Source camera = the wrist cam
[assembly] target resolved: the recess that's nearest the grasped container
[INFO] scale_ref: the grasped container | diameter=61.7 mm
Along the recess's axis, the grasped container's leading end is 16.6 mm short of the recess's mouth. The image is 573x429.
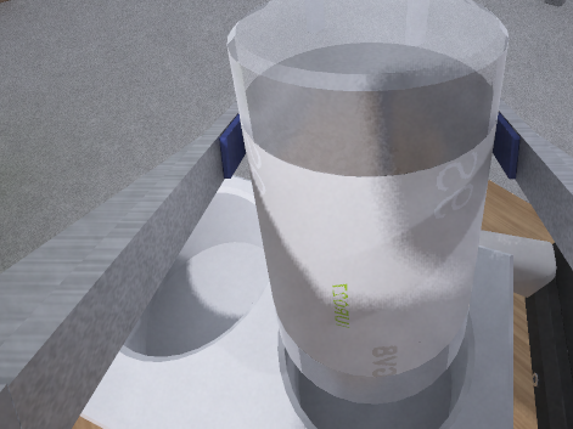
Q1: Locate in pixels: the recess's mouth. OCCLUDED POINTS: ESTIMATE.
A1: (375, 324)
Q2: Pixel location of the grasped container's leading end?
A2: (371, 292)
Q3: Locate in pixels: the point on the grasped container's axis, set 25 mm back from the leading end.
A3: (370, 239)
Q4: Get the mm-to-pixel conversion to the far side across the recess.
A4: 3.3
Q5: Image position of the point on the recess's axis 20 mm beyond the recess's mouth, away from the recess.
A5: (375, 300)
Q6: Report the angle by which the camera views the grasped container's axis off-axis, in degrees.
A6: 34
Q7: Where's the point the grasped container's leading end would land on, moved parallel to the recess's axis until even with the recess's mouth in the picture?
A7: (371, 313)
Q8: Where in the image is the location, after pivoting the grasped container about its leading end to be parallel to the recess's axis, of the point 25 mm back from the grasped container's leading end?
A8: (371, 254)
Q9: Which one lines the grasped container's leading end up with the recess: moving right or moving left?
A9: right
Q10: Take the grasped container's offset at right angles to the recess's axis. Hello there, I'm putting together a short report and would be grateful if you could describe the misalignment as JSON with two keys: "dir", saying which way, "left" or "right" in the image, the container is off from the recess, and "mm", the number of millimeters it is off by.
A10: {"dir": "left", "mm": 1.5}
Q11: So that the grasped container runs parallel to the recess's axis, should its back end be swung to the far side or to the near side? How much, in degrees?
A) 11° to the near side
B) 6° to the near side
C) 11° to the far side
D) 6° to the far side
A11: A
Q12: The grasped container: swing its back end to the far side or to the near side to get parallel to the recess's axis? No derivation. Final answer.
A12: near side
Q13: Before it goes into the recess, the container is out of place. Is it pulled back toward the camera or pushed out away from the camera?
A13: Pushed out
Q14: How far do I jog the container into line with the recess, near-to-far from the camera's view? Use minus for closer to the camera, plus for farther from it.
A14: -3.5 mm
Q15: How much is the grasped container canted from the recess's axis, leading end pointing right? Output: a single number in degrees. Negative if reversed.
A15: 1
